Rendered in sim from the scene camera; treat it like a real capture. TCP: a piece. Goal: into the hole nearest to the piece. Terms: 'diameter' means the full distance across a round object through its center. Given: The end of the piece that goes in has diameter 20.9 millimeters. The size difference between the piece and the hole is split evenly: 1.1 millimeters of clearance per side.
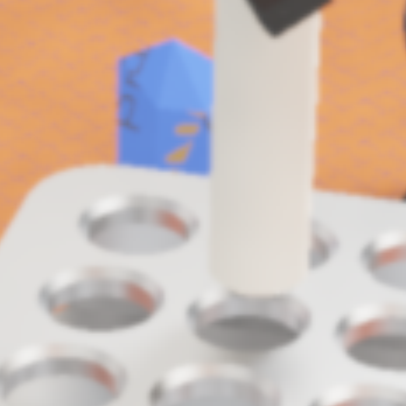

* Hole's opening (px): (248, 317)
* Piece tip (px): (258, 272)
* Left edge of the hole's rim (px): (194, 315)
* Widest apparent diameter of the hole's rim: 108 px
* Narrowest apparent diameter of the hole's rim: 58 px
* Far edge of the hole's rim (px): (249, 289)
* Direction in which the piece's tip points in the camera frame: [-0.10, 0.88, 0.47]
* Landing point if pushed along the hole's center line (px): (256, 321)

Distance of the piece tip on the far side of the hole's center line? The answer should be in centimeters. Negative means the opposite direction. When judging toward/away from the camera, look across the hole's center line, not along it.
-0.16
